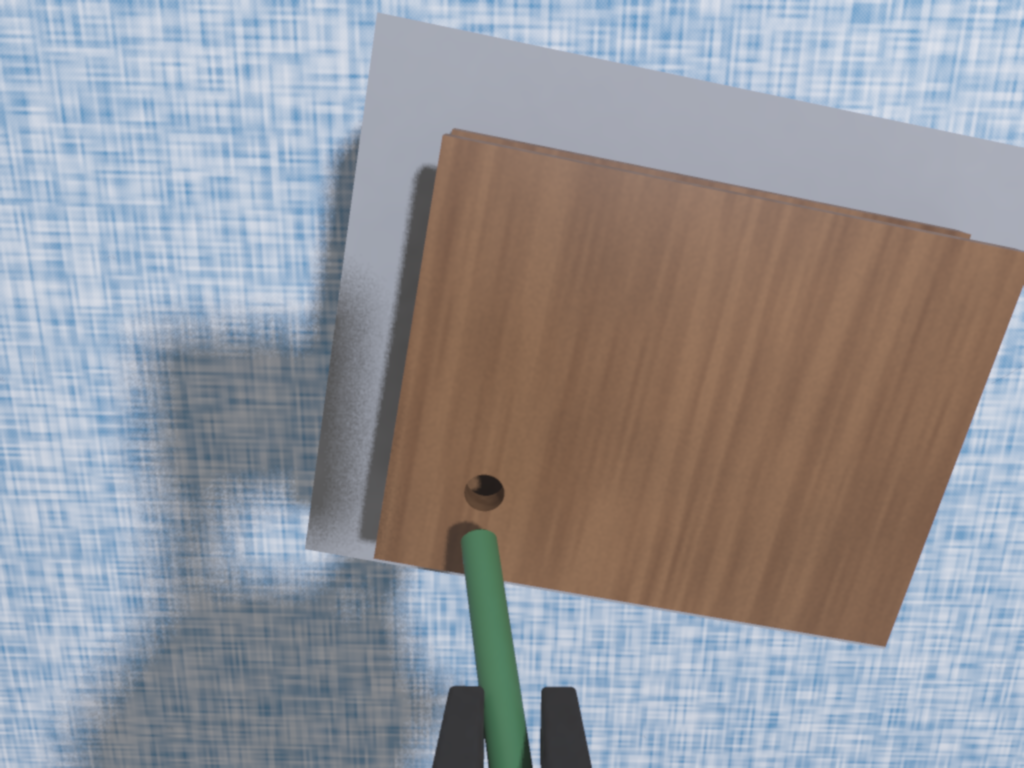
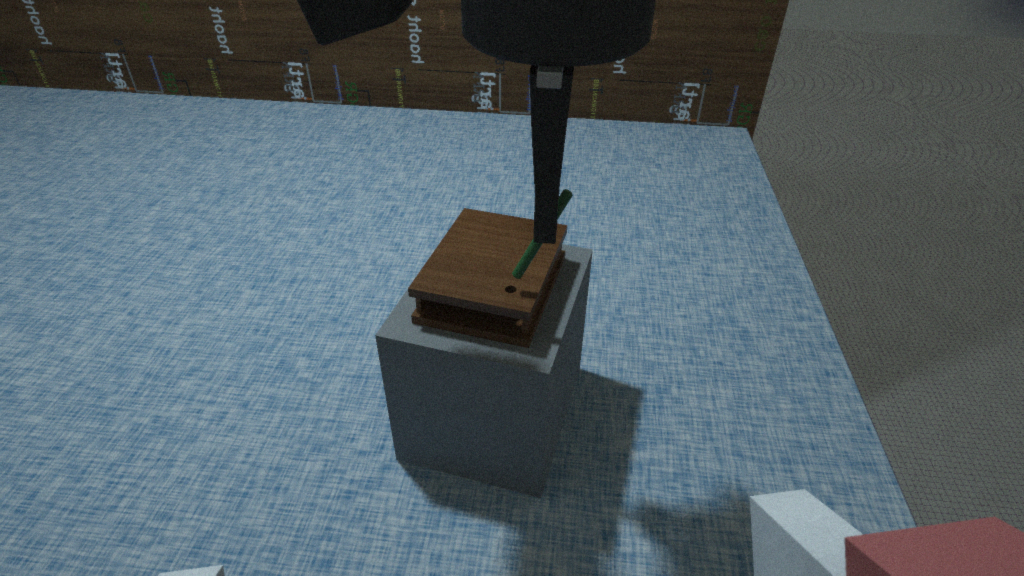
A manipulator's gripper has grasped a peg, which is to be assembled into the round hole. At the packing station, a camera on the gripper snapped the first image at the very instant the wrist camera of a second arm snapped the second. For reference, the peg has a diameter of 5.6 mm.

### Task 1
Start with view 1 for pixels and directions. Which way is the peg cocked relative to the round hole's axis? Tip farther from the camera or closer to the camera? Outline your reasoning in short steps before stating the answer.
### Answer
Tip at [478, 536]
30 mm back along its center line: [504, 726]
If it were straight, that would be at [468, 654]
The difference has a component of 87.3 px farther from the camera
At about 6.71 px/mm, that's 87.3 / 6.71 = 13.0 mm
Its tail end leans asin(13.0 / 30) = 26° that way, so its tip points closer to the camera
Answer: closer

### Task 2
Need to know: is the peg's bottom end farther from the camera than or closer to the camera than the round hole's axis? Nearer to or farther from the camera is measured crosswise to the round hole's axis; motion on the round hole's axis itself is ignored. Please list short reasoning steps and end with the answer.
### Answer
View 1: tip at [478, 536], round hole at [484, 493]
View 2: tip at [516, 276], round hole at [510, 289]
Let g be the gap along the axis, d the offset away from view 1's camera, and s the offset to the right in view 1
s ≈ -0.4 mm
In view 1 it looks 6.7 mm out along the axis: 0.43 g + 0.9 d = 6.7
In view 2 it looks 6.9 mm out along the axis: 0.79 g - 0.11 d + 0.61 s = 6.9
Solving: g = 9.5 mm, d = 2.9 mm
Answer: farther

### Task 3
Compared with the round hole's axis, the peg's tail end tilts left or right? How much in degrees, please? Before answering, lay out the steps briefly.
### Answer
Tip at [478, 536]
30 mm back along its center line: [504, 726]
If it were straight, that would be at [468, 654]
The difference has a component of 44.1 px right
At about 7.98 px/mm, that's 44.1 / 7.98 = 5.5 mm
Its tail end leans asin(5.5 / 30) = 11° that way, so its tip points left
Answer: right, 11 deg
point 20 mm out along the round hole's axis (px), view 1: [479, 554]
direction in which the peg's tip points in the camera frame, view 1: [-0.14, -0.70, 0.69]
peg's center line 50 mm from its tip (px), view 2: [563, 200]
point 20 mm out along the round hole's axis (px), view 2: [511, 259]
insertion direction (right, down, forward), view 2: [-0.01, 0.79, 0.62]
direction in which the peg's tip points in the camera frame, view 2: [-0.47, 0.75, 0.46]
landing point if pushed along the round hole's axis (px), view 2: [515, 290]
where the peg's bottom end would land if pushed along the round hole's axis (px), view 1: [480, 509]
